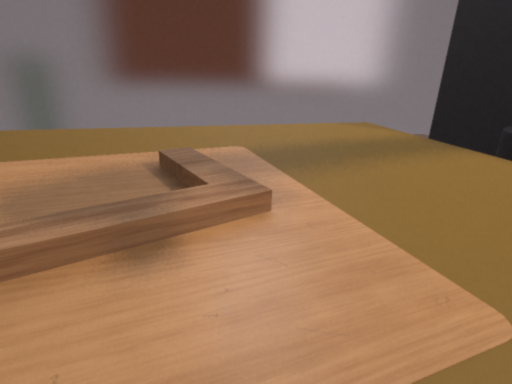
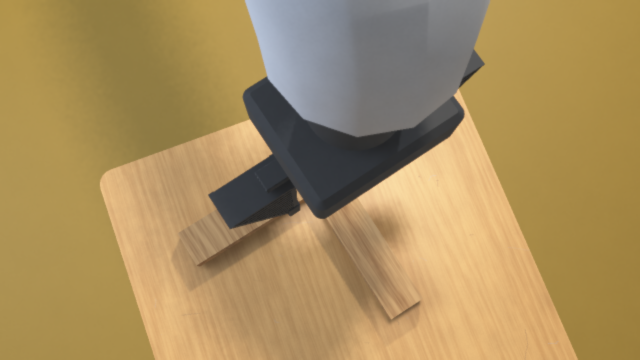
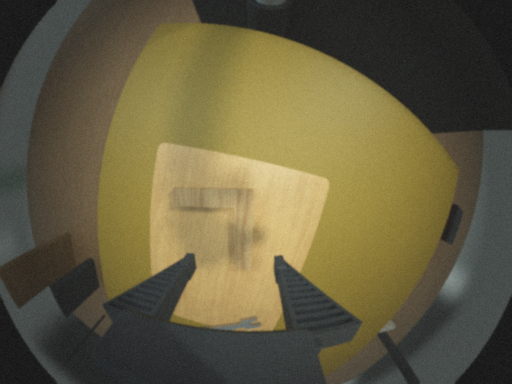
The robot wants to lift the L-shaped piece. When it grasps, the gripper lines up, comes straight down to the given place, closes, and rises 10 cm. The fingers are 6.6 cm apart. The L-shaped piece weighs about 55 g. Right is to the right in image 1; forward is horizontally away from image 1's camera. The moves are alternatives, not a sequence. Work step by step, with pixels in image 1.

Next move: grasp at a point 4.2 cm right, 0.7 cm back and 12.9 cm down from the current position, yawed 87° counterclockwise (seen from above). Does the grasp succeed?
Open fingertips: (213, 225) and (313, 200)
Their height above the table: 0.8 cm
Way in: clear.
Between the pads: nothing. They close 0.6 cm to the side of it.
Answer: No.

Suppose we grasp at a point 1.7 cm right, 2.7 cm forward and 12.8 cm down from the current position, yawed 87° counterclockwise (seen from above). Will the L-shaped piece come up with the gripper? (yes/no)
Open fingertips: (180, 196) and (270, 179)
Their height above the table: 0.9 cm
Way in: a finger hits the L-shaped piece at (168, 192).
Answer: no

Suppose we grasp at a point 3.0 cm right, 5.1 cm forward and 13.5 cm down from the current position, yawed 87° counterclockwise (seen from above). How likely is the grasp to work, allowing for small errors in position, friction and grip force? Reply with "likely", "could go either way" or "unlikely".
Open fingertips: (208, 193) and (285, 178)
Their height above the table: 0.2 cm
Way in: a finger hits the L-shaped piece at (211, 181).
Answer: unlikely
